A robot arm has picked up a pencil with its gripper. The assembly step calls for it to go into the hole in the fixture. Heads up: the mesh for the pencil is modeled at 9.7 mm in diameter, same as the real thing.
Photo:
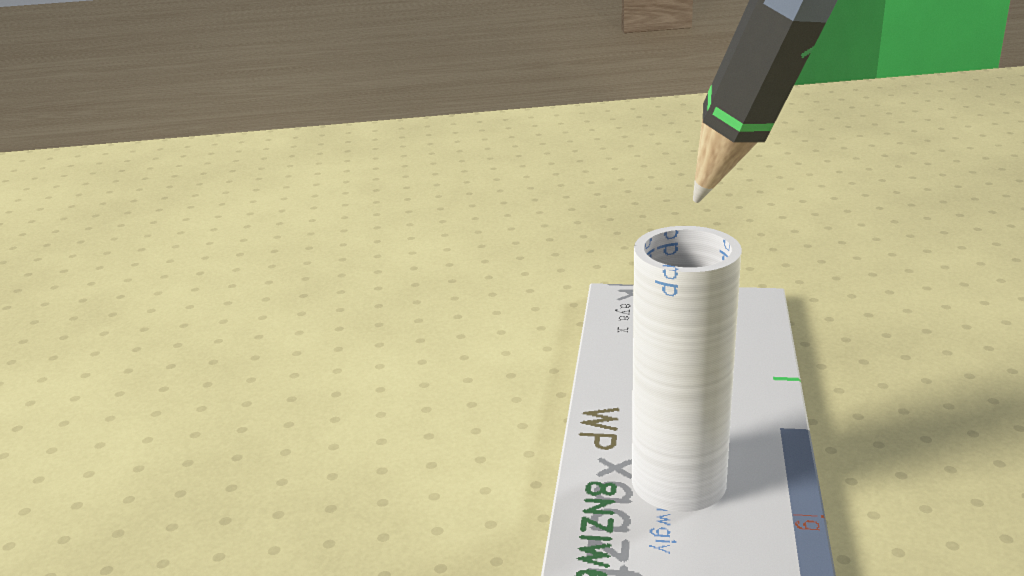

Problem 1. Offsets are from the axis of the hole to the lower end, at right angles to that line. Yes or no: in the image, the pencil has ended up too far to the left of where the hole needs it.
No
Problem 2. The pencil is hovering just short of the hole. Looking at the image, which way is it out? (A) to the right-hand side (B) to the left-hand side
A
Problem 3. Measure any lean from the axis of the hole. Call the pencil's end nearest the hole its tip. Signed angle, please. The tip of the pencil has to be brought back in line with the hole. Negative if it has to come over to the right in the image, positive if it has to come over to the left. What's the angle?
-19°
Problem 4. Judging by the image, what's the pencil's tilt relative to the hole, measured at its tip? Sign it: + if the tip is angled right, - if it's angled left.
-19°
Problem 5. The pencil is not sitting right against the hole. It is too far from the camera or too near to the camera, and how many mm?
Too near to the camera, by 0.7 mm.
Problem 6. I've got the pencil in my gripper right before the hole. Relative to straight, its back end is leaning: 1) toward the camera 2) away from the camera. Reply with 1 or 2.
1
